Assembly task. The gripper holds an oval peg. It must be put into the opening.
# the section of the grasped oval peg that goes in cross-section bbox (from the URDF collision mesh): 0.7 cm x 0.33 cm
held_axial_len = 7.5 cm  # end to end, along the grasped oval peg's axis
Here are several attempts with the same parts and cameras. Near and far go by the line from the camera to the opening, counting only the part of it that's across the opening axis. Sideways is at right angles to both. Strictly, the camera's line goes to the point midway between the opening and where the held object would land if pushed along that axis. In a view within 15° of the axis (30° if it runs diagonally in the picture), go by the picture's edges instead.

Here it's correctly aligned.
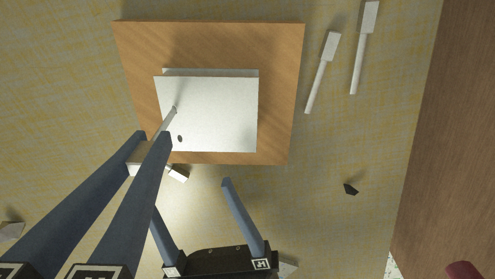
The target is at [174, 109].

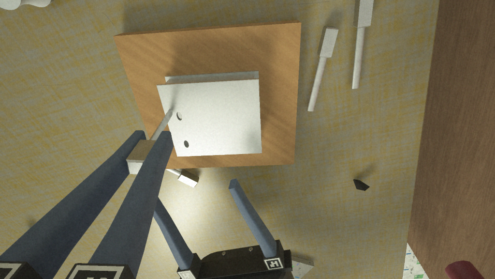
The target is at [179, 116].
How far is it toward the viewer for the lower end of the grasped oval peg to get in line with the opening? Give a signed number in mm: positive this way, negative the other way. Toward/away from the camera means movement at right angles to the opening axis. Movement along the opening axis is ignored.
-0.2

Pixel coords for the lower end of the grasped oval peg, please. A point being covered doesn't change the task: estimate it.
[170, 112]

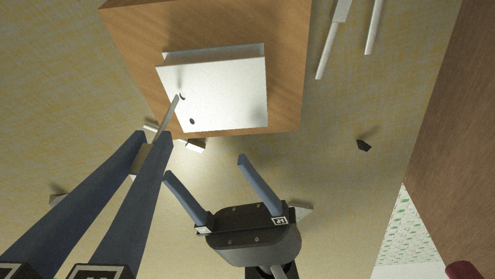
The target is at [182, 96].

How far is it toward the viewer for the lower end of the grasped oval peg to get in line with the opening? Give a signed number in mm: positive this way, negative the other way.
-1.5

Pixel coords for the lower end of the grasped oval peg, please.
[177, 97]

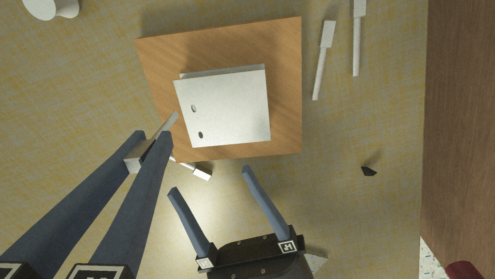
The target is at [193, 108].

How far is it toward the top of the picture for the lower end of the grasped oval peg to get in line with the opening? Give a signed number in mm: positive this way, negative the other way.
-4.6

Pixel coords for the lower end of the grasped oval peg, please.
[176, 114]

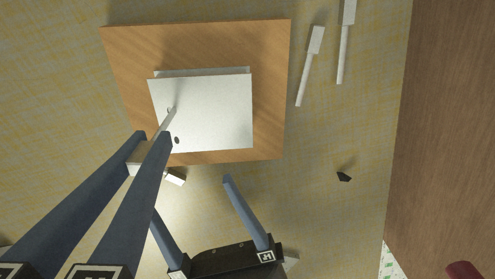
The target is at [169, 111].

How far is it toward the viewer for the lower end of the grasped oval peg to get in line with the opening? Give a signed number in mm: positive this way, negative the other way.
-3.5

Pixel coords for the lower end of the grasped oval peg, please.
[174, 109]
